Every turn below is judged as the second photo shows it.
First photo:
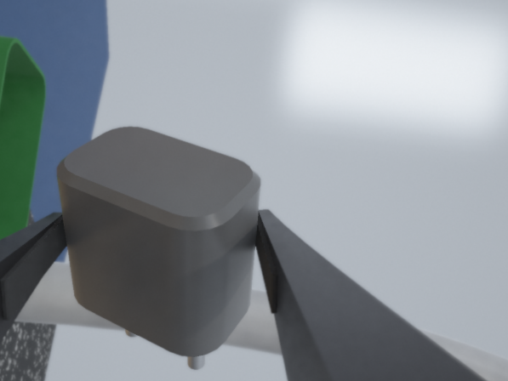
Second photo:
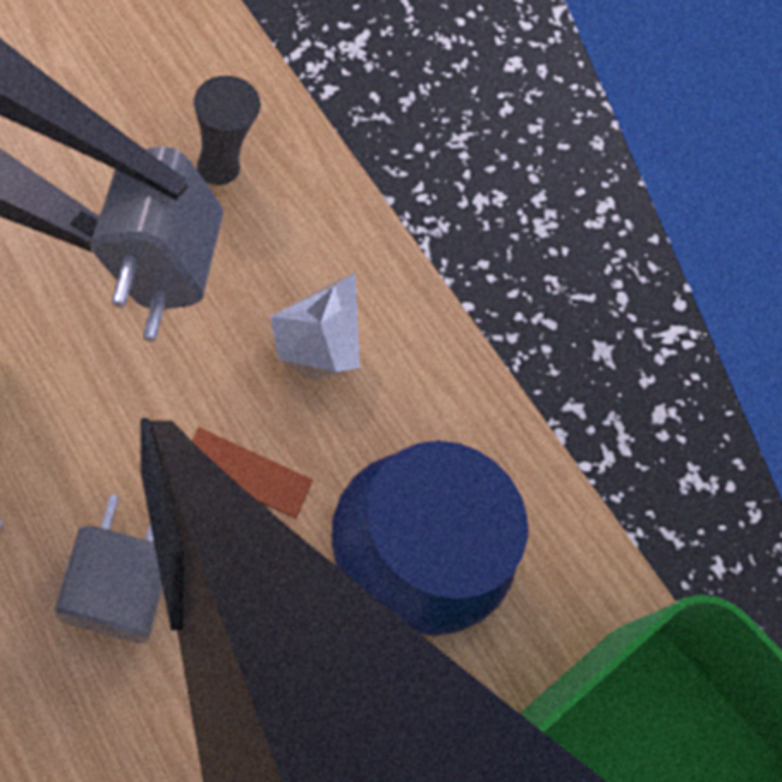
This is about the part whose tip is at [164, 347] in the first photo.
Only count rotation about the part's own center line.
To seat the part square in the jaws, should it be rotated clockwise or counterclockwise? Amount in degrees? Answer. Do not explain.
Clockwise, 32 degrees
